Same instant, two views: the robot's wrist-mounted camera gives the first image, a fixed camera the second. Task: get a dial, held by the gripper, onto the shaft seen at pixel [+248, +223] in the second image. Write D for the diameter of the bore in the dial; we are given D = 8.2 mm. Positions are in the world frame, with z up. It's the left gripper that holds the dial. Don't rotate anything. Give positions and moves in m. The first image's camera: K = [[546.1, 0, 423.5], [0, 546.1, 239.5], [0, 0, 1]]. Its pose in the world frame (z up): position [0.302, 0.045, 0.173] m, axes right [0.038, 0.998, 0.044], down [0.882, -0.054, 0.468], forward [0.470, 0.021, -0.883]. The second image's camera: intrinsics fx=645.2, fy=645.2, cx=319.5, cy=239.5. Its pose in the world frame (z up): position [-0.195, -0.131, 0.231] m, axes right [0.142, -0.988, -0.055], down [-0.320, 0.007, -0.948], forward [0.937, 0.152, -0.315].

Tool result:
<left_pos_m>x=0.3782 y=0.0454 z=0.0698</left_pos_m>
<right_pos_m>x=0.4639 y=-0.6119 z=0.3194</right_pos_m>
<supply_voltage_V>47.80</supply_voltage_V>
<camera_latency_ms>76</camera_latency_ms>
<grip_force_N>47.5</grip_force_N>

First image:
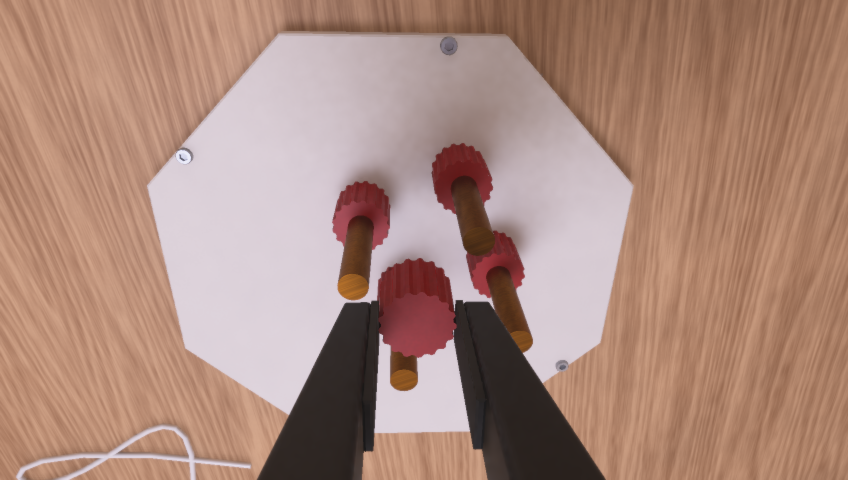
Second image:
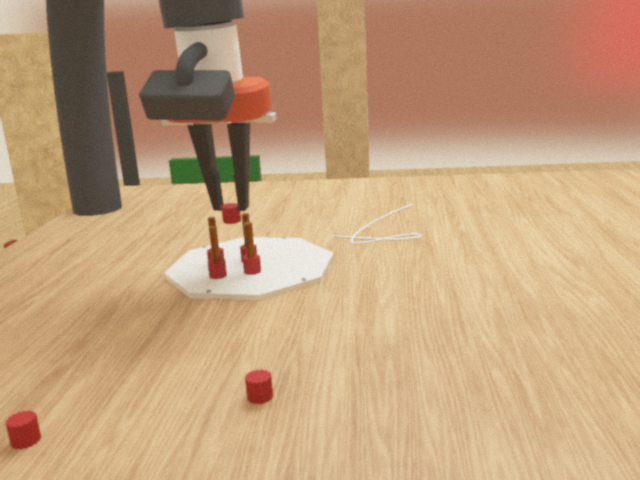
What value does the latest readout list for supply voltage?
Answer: 47.80 V
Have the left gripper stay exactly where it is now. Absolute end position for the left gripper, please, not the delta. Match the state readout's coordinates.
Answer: x=0.3782 y=0.0454 z=0.0698
